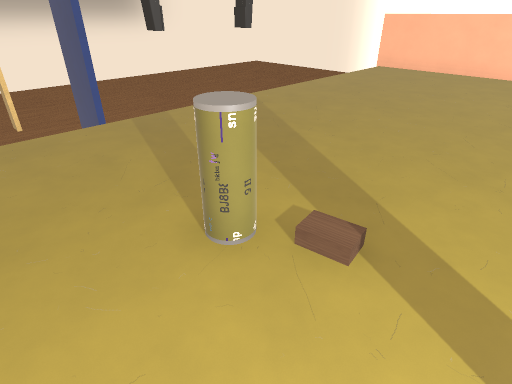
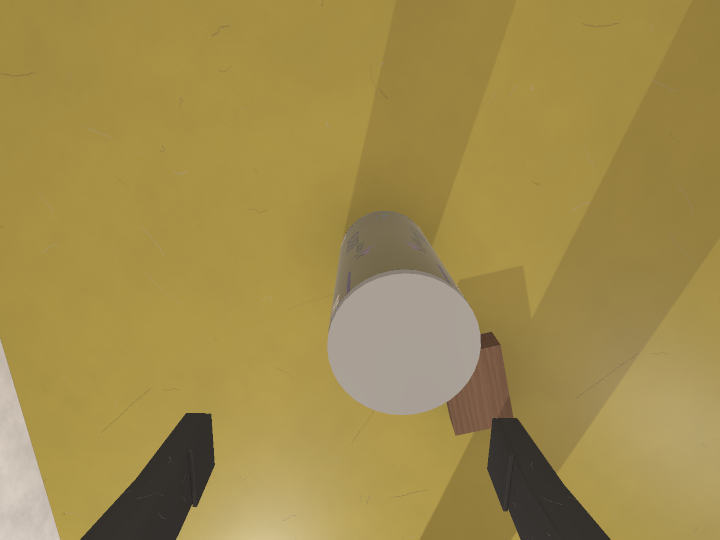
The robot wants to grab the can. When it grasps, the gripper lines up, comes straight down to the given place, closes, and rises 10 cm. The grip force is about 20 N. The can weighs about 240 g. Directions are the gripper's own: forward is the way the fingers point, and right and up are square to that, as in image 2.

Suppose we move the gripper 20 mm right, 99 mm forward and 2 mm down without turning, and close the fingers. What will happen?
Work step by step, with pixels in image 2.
Open fingertips: (322, 308) and (475, 311)
Their height above the table: 87 mm
Way in: clear.
The fingers overlap it by 47 mm from their tips.
Width at the pads: 52 mm
Once gripped, the pads press on it head-on.
Weight: about 240 g
Center of mass: (391, 287), 4 mm horizontally from the middle of where it's gripped
The pads can hold that.
Answer: It's held firmly, and lifts cleanly.
